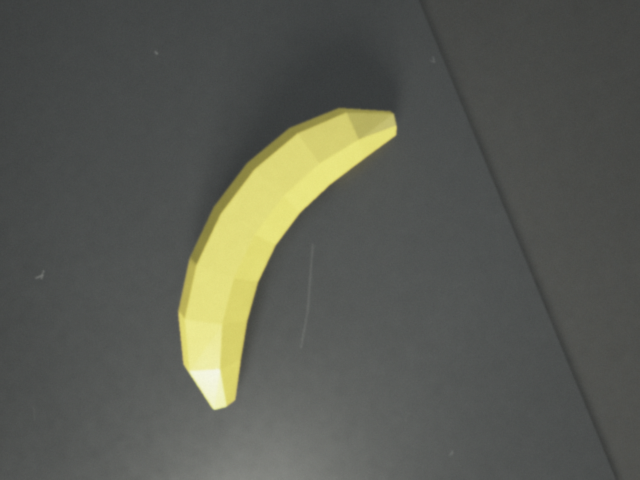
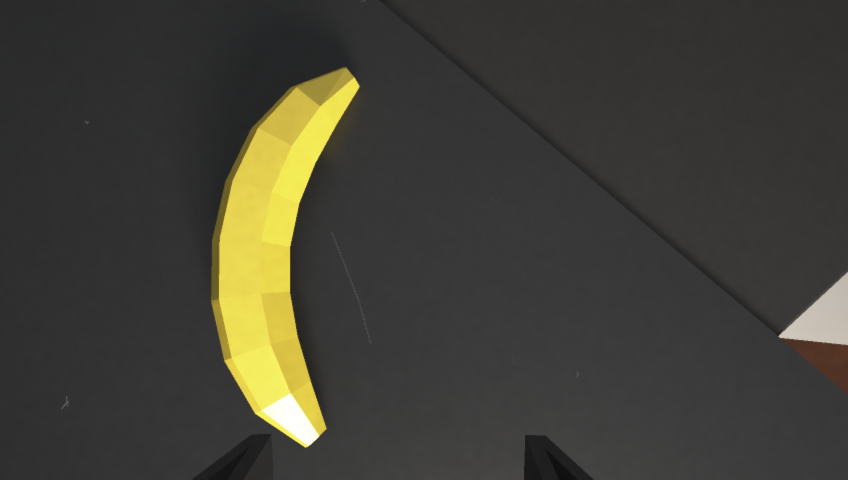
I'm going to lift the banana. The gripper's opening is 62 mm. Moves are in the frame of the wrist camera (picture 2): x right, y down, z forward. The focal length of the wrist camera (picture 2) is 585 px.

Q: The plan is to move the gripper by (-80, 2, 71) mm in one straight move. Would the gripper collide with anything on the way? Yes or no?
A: No

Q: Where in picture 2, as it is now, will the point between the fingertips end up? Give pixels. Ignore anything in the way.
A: (189, 396)

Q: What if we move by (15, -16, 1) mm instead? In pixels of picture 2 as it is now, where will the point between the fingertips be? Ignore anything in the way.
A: (459, 401)

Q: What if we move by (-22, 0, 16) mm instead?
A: (319, 442)

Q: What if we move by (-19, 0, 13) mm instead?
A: (329, 447)

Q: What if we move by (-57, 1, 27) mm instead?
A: (208, 434)

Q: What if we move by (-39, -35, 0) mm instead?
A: (240, 322)

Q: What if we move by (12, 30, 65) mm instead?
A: (439, 479)

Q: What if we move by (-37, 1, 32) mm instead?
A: (281, 429)
